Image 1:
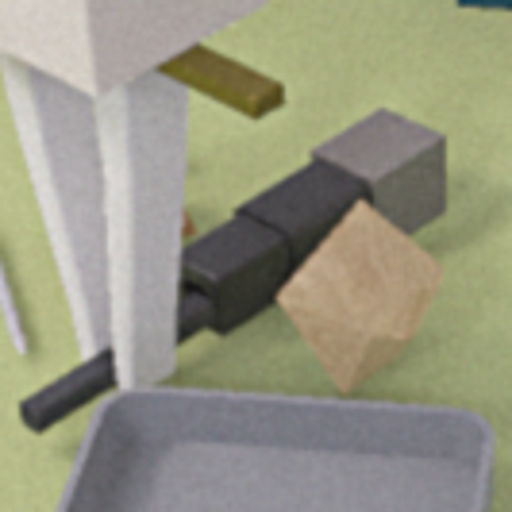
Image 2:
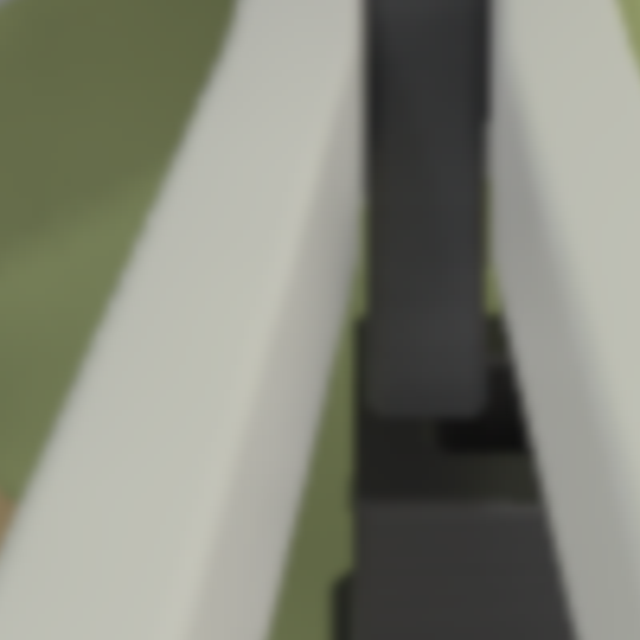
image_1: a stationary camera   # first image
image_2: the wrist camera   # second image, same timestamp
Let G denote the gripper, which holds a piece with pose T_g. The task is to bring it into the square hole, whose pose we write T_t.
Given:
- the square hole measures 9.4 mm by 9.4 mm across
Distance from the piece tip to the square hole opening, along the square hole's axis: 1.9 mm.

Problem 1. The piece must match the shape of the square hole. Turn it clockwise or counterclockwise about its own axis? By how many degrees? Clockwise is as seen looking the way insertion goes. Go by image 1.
1.2° counterclockwise

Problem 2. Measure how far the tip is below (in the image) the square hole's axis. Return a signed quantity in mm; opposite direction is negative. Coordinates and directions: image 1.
3.9

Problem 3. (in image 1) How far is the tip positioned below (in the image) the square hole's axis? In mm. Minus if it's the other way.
3.9

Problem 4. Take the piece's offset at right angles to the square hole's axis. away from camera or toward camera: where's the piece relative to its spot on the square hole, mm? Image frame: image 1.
toward camera, 3.3 mm
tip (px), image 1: (204, 308)
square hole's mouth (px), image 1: (196, 297)
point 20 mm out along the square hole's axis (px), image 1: (146, 328)
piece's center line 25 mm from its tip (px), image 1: (141, 348)
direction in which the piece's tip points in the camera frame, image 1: [0.67, -0.56, 0.49]
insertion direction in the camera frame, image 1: [0.67, -0.56, 0.48]
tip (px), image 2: (425, 376)
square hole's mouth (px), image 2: (496, 404)
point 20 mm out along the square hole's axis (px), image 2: (503, 179)
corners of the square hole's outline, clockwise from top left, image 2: (429, 359), (559, 359), (567, 450), (431, 449)
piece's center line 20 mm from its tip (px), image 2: (426, 152)
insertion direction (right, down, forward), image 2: [0.03, 0.84, 0.54]
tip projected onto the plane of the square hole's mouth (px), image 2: (425, 397)
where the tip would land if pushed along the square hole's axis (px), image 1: (209, 305)
